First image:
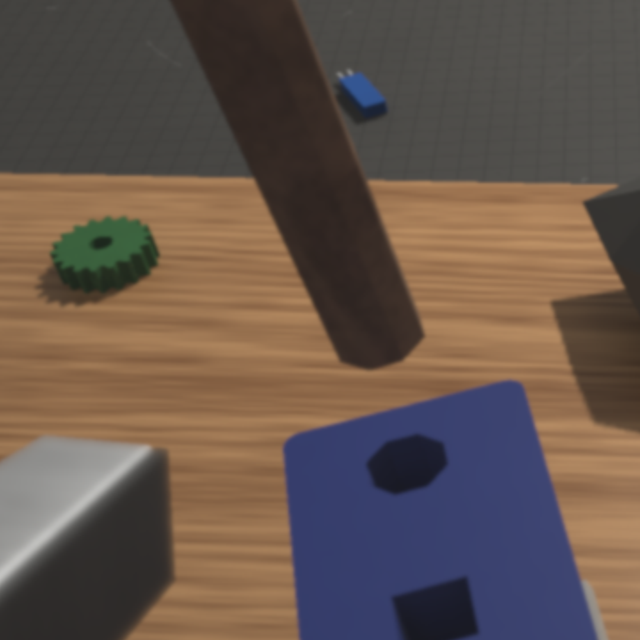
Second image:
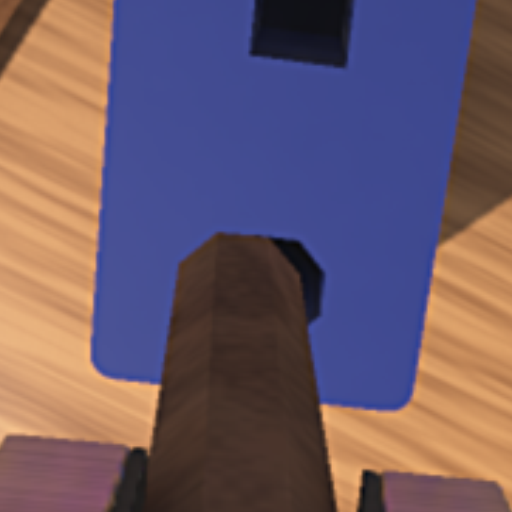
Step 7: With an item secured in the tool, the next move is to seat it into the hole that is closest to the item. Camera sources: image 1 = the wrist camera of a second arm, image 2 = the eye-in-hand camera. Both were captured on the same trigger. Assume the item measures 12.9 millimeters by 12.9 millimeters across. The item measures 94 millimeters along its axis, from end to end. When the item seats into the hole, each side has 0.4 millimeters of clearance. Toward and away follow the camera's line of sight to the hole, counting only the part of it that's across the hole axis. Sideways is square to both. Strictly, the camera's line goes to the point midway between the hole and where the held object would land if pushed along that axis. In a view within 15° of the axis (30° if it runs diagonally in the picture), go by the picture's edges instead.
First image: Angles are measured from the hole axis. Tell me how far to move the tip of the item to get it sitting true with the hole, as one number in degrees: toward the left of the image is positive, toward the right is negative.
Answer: 3°
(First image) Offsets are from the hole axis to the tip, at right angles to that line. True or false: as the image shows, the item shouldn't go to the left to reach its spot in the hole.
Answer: False
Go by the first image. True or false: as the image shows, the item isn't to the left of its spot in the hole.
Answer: True
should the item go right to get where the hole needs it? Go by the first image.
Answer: no
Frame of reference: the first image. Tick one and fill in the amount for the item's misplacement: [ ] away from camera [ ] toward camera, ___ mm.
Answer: Toward camera, 8.3 mm
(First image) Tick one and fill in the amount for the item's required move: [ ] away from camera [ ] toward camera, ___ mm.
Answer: Away from camera, 8.3 mm
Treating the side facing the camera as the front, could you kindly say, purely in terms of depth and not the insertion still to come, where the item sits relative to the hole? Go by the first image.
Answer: In front of it
